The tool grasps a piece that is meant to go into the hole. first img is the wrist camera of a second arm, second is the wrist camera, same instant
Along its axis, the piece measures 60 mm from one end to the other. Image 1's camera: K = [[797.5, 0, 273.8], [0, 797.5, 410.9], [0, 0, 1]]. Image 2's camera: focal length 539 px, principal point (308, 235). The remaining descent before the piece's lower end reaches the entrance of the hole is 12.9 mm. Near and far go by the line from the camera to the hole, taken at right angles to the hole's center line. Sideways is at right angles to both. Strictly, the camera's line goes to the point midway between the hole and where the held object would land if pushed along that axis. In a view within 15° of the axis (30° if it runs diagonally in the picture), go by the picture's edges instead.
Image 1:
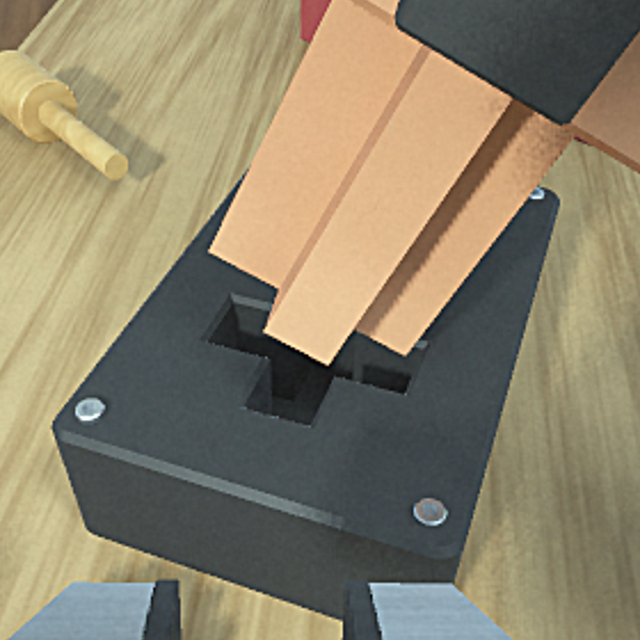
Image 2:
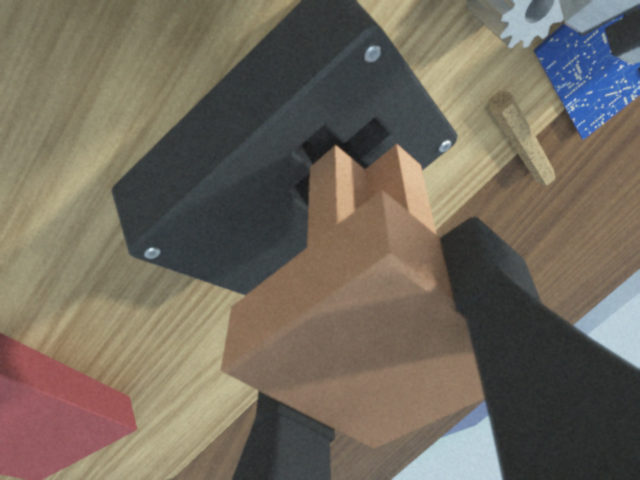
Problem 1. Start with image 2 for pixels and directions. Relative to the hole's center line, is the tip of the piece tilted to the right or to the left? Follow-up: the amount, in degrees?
right, 17 degrees

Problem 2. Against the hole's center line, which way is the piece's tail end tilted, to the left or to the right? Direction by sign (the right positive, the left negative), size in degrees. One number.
-17

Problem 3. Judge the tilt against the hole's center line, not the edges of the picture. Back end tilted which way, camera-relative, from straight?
Toward the camera.

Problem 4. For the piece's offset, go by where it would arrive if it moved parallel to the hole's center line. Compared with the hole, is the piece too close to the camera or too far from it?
Too close

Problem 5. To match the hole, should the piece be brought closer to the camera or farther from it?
Farther

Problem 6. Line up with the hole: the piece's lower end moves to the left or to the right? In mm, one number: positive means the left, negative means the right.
+2

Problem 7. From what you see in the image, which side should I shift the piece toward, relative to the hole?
The left

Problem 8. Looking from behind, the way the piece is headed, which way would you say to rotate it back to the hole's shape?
Clockwise.

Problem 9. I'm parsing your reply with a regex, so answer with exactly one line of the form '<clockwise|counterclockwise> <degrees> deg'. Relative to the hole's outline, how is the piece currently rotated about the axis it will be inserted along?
counterclockwise 9 deg
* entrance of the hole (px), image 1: (314, 341)
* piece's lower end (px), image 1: (313, 287)
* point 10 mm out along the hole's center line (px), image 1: (315, 293)
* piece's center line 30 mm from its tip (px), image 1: (423, 110)
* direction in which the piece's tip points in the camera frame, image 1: [-0.43, 0.65, 0.63]
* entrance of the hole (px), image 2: (339, 165)
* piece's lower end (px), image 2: (364, 190)
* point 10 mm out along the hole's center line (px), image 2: (354, 188)
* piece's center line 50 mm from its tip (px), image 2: (376, 332)
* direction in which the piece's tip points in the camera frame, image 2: [0.02, -0.67, 0.74]
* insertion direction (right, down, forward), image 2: [-0.40, -0.73, 0.55]
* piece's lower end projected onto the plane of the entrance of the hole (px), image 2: (344, 160)
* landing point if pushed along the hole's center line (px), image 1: (312, 350)

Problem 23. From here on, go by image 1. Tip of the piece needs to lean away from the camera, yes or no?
Yes

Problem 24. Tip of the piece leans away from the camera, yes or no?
No
